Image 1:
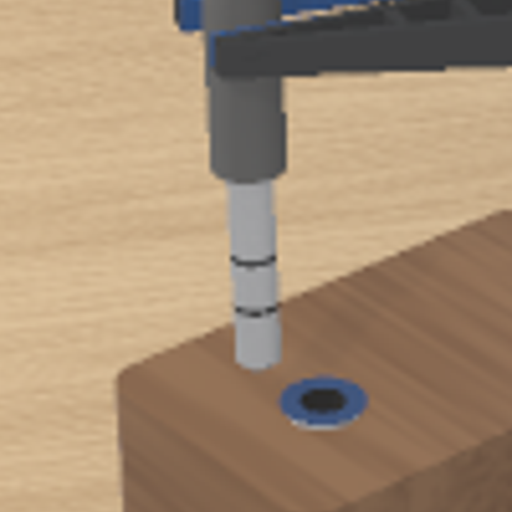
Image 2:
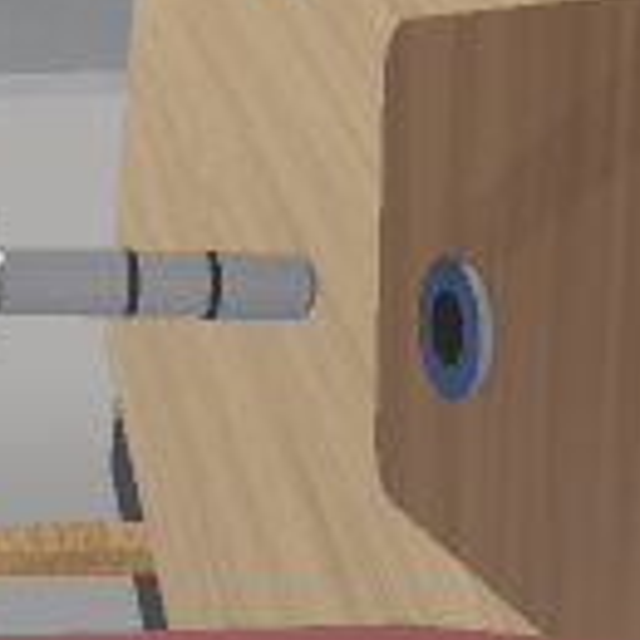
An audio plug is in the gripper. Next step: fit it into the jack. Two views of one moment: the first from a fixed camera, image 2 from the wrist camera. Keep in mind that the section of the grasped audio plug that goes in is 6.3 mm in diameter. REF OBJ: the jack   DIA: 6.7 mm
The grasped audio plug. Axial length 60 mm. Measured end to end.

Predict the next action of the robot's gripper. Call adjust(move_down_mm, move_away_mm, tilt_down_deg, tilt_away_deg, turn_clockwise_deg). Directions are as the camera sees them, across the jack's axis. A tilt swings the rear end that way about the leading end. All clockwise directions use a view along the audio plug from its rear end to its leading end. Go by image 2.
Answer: adjust(4.0, -8.7, 3, 1, 0)
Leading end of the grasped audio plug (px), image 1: [259, 362]
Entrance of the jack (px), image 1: [323, 400]
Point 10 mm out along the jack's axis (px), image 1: [322, 340]
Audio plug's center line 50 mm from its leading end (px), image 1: [242, 28]
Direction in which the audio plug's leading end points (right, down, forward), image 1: [0.05, 0.83, 0.55]
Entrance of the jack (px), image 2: [447, 328]
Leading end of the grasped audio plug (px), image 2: [309, 287]
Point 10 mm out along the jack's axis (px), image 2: [330, 330]
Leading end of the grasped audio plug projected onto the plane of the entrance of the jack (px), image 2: [405, 284]
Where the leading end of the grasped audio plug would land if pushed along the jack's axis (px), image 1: [260, 417]
